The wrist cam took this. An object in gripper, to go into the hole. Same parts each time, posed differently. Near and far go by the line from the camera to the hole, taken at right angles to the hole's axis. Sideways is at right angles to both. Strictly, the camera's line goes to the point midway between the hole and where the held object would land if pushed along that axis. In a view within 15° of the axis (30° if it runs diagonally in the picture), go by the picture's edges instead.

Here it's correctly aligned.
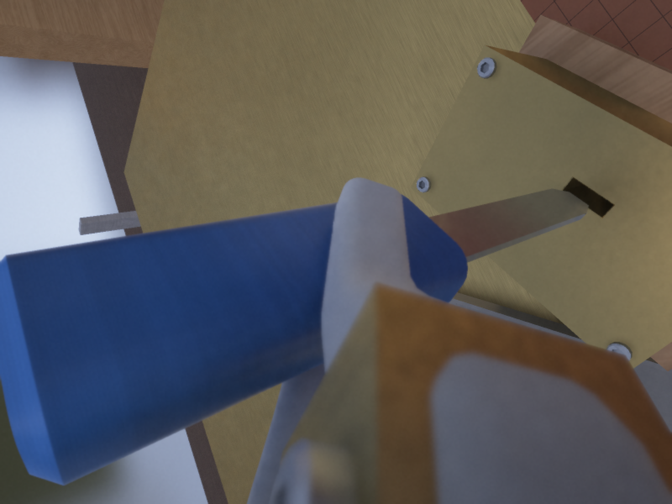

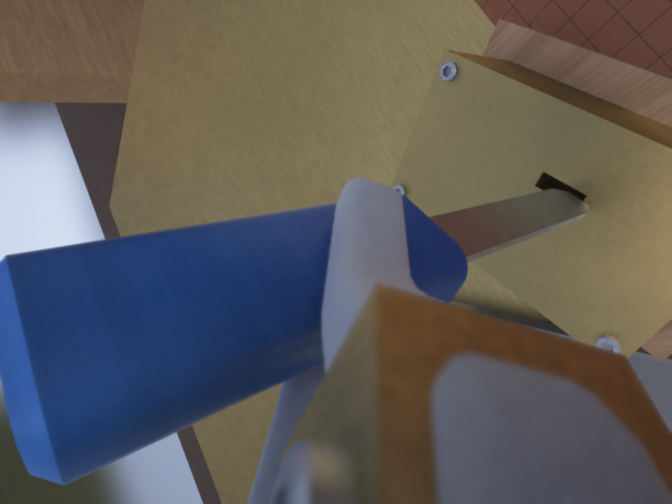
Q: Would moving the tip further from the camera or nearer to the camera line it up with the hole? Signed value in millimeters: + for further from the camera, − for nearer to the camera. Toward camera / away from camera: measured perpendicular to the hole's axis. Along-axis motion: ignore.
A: 3.7

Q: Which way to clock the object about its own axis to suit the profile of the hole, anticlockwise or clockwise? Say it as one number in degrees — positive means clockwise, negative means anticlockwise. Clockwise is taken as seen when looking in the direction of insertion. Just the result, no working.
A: -5

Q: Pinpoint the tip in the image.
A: (577, 200)

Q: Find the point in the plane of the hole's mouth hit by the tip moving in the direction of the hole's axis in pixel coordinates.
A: (578, 200)

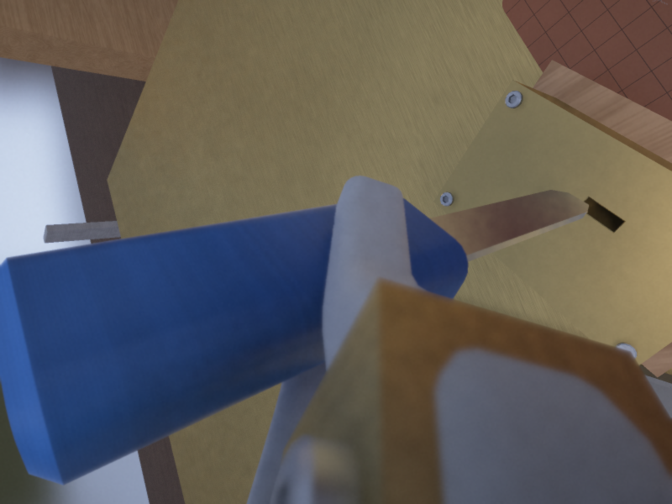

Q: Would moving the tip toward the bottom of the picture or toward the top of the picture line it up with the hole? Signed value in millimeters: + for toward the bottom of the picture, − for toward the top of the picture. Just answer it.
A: 5.8

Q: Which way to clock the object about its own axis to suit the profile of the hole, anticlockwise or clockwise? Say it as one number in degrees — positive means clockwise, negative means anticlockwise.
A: 4

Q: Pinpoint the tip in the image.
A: (577, 200)

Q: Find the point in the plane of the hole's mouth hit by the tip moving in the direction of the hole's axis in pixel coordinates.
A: (606, 197)

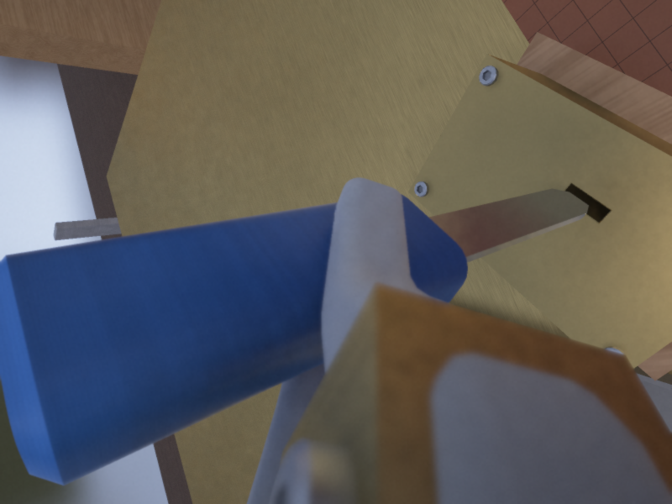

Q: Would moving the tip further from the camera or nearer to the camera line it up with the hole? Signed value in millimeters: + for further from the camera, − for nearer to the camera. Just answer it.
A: 1.2

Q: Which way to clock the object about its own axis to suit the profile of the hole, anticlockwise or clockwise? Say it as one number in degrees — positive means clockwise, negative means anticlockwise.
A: 0

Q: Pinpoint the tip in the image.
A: (577, 200)

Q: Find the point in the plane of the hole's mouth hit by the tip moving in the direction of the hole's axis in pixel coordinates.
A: (588, 198)

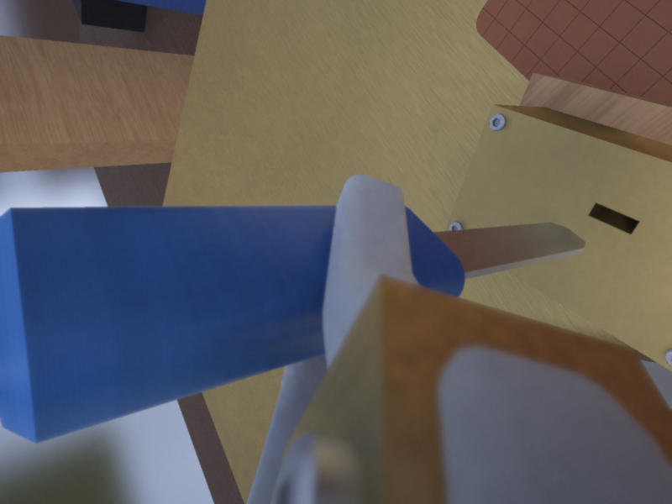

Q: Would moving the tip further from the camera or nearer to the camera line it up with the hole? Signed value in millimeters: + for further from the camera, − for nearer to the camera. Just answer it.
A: -1.6

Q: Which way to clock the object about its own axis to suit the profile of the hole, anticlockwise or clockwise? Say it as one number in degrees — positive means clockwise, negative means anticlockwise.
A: -11

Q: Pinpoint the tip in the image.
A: (575, 236)

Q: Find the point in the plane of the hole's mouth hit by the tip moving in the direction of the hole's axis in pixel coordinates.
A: (608, 221)

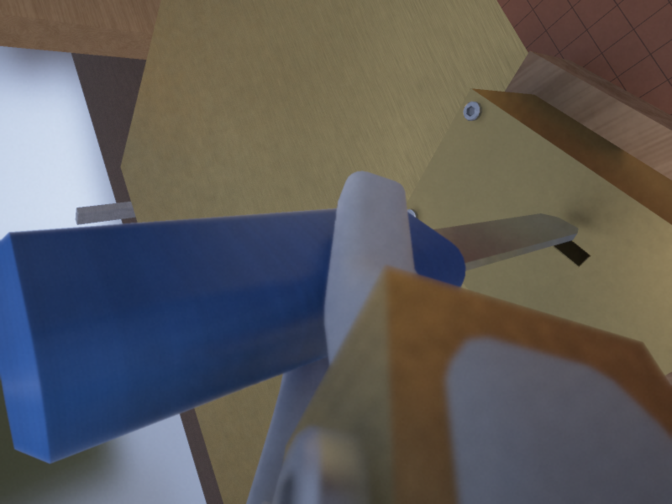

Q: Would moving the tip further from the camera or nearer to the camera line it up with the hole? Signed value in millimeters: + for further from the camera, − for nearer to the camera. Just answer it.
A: 4.9

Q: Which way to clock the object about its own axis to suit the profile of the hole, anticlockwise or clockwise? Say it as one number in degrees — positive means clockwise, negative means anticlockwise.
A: 10

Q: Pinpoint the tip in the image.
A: (567, 224)

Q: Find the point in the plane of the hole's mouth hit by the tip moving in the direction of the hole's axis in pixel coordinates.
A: (571, 222)

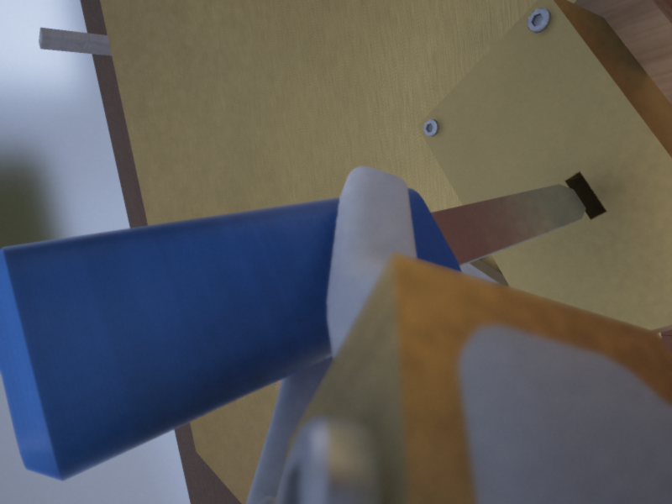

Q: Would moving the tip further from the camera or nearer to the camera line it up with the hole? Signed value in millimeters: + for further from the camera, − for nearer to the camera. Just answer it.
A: 0.2

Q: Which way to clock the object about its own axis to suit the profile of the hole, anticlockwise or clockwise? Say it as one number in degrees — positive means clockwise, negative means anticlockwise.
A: 0

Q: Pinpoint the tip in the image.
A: (577, 199)

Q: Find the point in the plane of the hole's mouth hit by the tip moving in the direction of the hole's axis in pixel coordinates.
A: (585, 197)

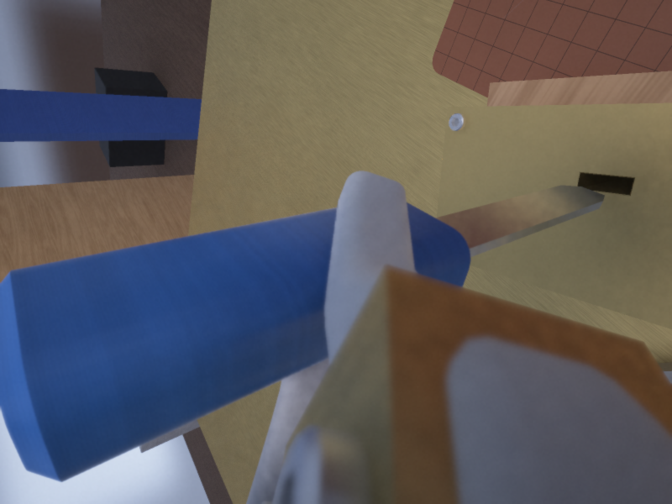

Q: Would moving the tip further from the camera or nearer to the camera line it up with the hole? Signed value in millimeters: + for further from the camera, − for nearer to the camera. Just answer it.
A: -1.0

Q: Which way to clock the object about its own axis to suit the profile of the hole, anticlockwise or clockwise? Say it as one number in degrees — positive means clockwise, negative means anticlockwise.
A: -14

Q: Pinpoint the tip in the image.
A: (592, 192)

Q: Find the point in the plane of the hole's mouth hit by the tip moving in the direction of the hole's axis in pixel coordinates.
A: (601, 190)
